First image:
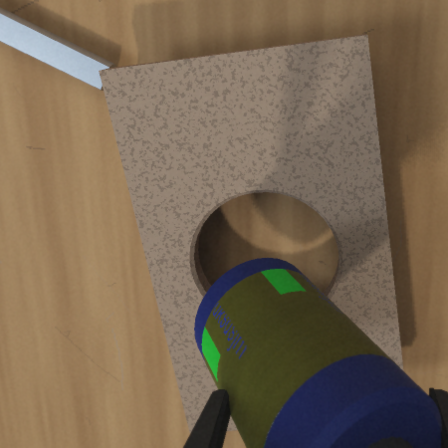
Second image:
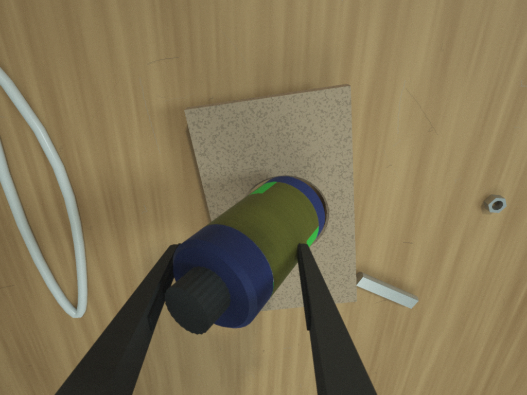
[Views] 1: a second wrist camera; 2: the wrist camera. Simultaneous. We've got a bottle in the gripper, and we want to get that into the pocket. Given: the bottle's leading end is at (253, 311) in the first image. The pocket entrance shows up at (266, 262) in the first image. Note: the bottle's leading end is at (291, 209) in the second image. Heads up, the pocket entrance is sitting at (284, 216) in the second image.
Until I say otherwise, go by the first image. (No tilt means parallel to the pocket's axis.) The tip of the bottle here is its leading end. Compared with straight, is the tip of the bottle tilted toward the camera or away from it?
The tip is tilted 8° away from the camera.
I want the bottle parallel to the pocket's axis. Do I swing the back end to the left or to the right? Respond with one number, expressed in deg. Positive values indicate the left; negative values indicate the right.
28
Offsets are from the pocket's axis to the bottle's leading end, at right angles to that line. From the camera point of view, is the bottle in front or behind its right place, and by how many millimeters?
Behind, 11.2 mm
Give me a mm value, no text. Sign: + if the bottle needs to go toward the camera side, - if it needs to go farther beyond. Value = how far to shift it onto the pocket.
11.2
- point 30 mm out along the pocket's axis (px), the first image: (252, 315)
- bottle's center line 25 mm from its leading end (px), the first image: (287, 358)
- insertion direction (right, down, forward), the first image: [0.00, -0.27, 0.96]
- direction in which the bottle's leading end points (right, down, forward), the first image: [-0.49, -0.23, 0.84]
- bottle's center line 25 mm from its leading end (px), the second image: (267, 232)
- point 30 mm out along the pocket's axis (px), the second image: (286, 248)
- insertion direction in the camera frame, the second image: [0.01, -0.44, 0.90]
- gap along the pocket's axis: 11.5 mm
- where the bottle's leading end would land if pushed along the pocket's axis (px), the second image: (289, 199)
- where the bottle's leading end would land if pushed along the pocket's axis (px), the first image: (258, 292)
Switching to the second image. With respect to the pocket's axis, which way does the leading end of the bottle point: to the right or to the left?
right
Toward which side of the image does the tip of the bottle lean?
Right
